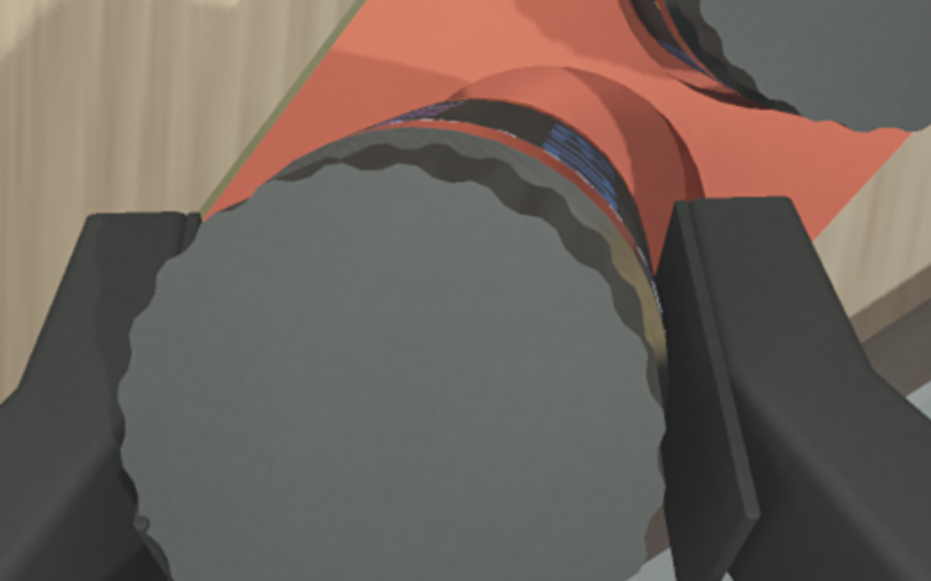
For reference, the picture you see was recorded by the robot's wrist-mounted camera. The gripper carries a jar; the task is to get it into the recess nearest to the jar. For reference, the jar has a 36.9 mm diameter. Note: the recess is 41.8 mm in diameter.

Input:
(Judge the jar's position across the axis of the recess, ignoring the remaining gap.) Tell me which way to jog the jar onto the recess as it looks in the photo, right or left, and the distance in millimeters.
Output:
Right, 8 millimeters
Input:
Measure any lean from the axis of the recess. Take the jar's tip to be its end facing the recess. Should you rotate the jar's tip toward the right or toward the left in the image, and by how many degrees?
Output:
Toward the left, 5°
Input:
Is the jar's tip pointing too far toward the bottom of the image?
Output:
Yes
